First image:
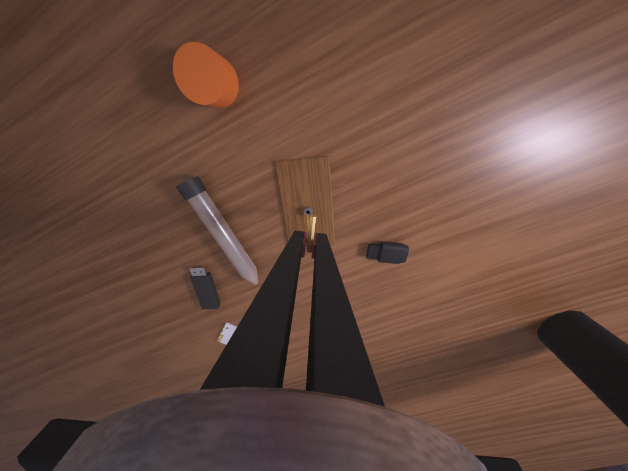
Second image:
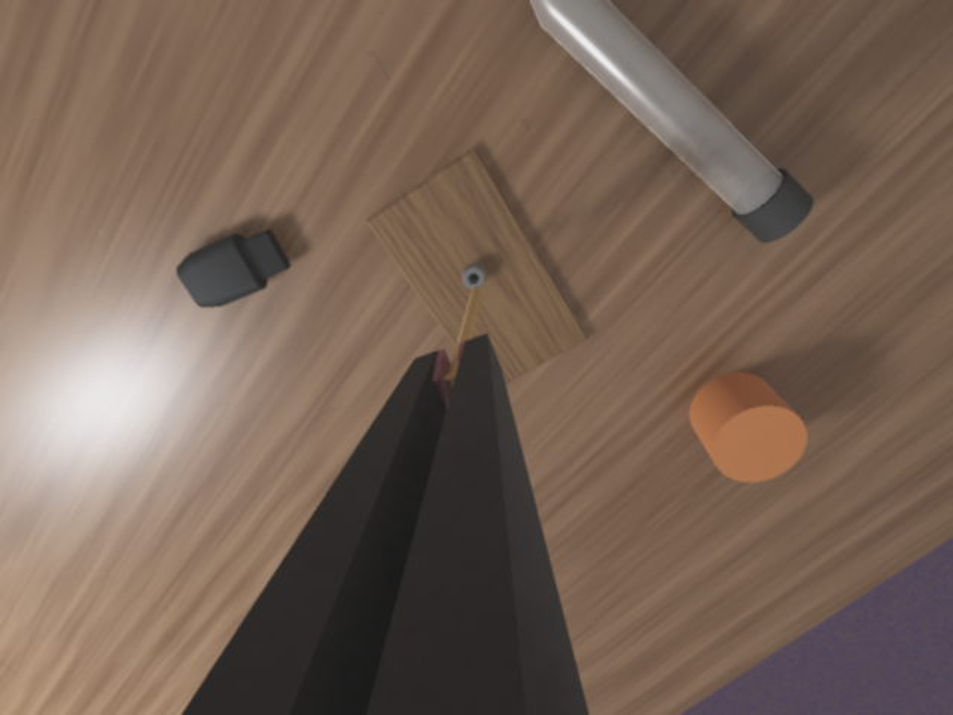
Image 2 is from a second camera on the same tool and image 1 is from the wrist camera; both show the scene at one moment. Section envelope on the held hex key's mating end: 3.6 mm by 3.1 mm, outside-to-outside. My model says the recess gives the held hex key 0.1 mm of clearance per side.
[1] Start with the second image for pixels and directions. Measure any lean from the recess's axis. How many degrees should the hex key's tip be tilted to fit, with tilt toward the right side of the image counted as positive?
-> -4°
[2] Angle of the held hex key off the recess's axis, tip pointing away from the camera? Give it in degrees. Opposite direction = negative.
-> -3
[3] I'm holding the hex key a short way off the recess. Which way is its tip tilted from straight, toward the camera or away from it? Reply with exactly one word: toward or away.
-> toward
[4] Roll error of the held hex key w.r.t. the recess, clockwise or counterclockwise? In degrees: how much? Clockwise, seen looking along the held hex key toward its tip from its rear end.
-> Unclear from this view: somewhere between 34 degrees clockwise and 0 degrees. A closer look or another angle would help.
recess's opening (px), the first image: [307, 212]
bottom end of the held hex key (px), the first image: [306, 215]
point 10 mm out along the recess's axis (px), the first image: [307, 216]
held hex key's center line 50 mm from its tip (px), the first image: [309, 244]
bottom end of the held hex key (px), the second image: [476, 291]
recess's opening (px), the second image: [473, 278]
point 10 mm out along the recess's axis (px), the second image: [473, 288]
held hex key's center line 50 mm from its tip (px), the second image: [456, 371]
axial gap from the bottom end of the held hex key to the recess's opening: 10.1 mm
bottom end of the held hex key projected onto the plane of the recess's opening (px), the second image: [477, 280]
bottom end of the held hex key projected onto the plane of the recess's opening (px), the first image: [306, 211]
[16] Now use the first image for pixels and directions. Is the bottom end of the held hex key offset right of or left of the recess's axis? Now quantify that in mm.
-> left, 0.9 mm
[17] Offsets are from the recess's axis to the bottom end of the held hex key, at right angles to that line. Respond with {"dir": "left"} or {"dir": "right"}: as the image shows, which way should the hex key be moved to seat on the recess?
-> {"dir": "right"}
